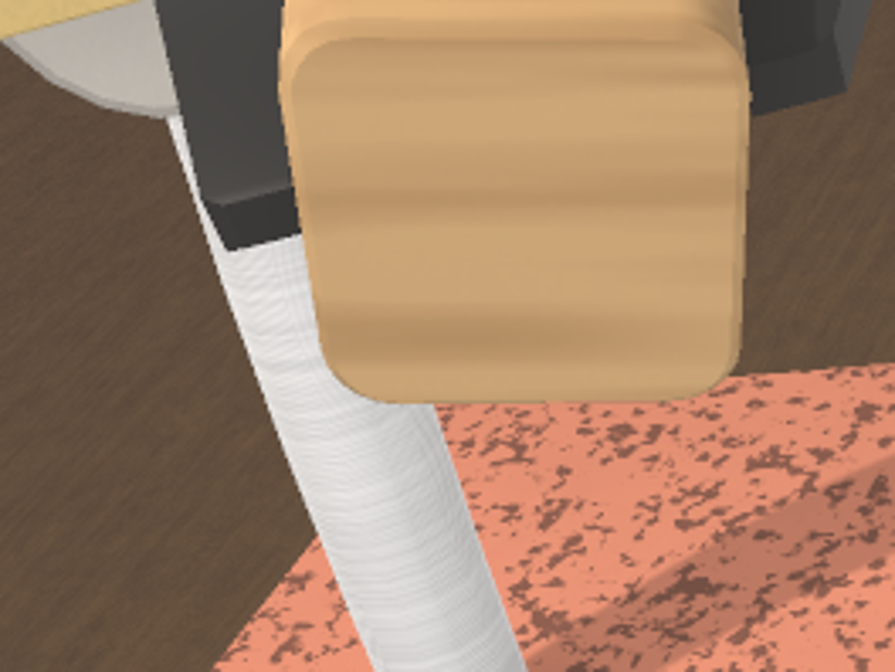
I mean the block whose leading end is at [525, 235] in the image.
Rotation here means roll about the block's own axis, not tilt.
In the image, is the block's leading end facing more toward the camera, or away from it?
toward

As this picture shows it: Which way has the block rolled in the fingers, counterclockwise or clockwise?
clockwise
